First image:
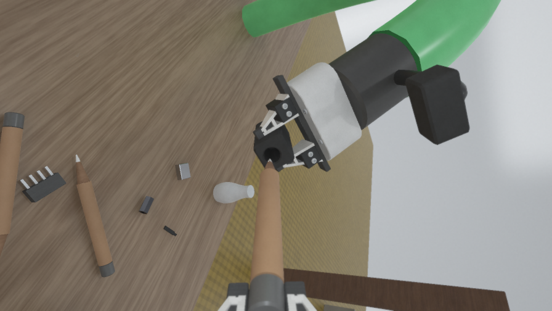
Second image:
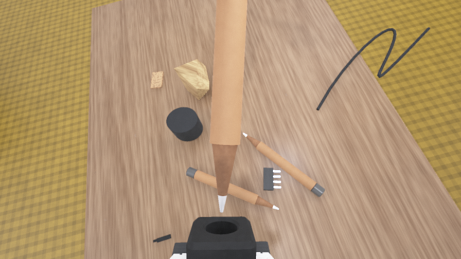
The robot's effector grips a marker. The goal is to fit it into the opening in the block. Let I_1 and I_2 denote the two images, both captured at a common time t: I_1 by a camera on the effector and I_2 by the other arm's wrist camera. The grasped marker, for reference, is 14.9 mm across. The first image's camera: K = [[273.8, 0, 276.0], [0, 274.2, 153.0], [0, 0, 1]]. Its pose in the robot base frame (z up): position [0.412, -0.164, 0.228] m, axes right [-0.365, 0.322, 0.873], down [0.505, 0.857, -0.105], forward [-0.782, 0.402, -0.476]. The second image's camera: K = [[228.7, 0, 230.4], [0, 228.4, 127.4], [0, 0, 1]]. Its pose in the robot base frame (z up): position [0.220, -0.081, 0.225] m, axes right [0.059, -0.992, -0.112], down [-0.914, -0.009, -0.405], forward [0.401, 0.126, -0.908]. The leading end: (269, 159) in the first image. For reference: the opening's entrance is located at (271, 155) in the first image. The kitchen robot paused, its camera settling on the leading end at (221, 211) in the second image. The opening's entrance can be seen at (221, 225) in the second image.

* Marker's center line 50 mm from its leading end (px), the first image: (269, 187)
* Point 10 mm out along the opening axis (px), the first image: (272, 160)
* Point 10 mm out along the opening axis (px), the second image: (221, 204)
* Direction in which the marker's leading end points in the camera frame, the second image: [-0.05, 1.00, 0.01]
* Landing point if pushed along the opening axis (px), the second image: (221, 223)
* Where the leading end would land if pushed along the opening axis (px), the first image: (269, 156)
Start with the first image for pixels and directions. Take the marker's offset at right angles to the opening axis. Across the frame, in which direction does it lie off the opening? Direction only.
left
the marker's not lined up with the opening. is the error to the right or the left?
to the left
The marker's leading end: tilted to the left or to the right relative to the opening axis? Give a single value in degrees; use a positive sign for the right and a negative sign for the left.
1.3
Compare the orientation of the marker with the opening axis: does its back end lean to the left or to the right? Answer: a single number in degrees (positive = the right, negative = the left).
-1.3
